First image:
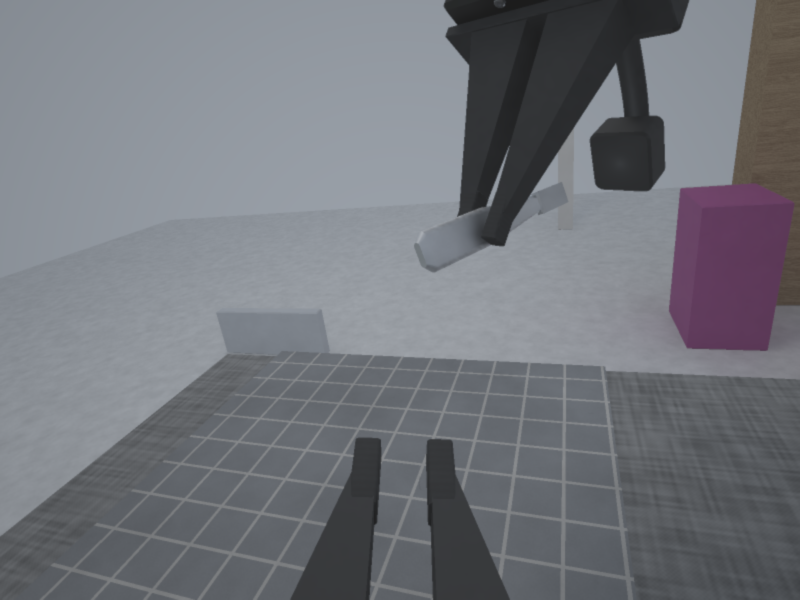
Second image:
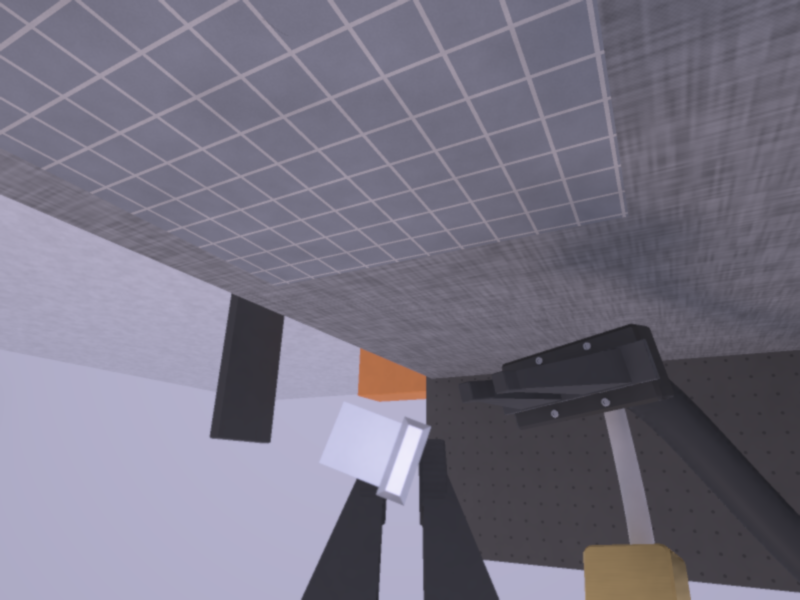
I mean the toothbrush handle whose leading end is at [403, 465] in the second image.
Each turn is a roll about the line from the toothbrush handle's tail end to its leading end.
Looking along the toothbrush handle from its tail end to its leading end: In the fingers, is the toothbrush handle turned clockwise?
Yes

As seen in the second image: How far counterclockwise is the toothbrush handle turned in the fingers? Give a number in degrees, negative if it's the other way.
-19
